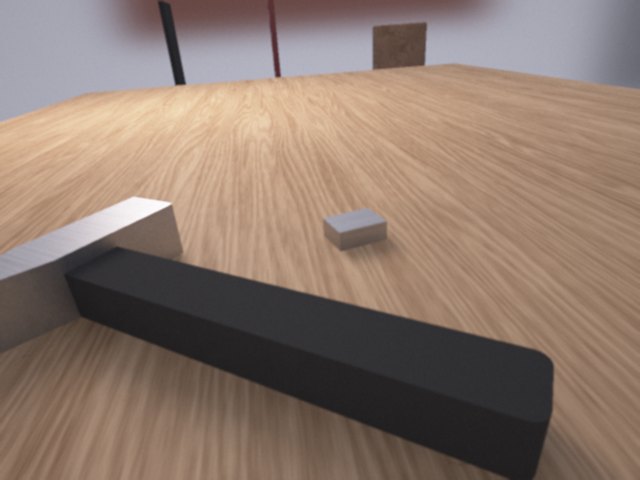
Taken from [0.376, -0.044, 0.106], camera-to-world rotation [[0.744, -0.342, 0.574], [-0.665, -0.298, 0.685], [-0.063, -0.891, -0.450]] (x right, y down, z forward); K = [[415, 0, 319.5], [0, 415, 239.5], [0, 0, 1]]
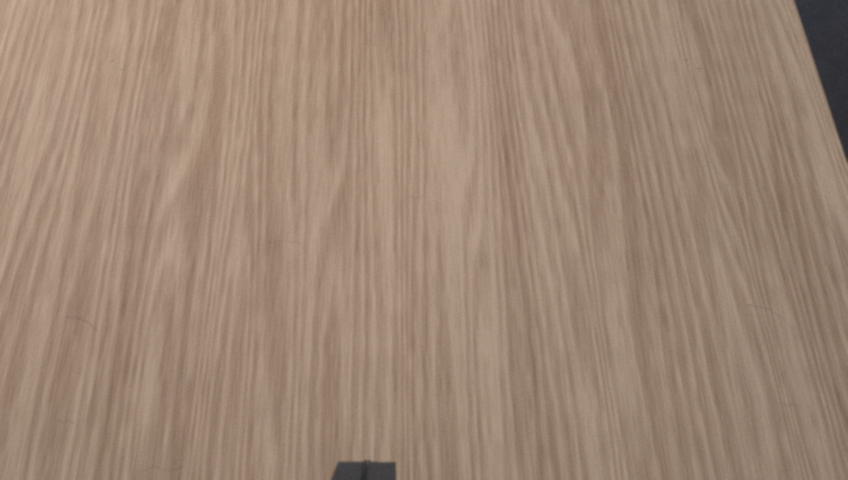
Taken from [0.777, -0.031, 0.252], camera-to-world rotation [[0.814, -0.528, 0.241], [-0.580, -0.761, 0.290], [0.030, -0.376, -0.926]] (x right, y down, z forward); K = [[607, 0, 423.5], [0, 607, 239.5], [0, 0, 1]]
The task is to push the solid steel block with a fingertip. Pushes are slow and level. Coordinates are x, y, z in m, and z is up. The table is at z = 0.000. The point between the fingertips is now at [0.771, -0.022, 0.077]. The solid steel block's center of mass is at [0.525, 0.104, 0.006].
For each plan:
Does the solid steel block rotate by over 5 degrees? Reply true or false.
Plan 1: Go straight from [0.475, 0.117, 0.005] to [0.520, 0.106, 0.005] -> false
